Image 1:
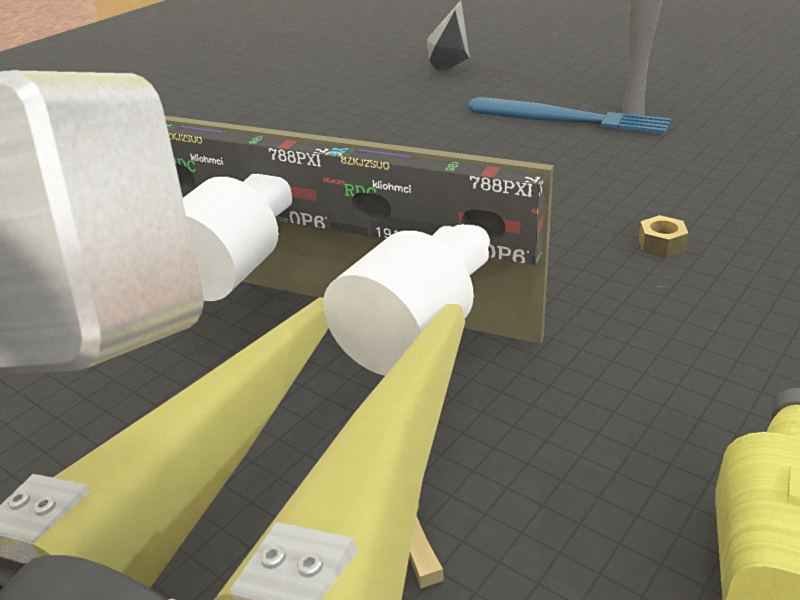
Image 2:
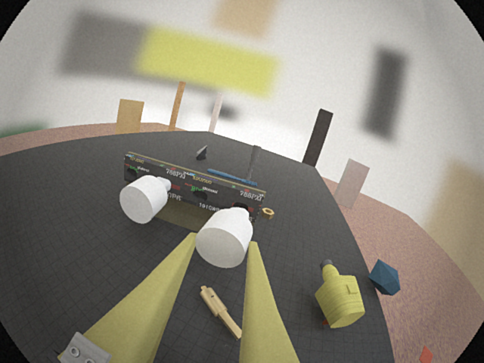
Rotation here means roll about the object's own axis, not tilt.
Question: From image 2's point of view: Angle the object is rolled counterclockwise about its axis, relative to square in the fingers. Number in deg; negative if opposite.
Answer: -0.2
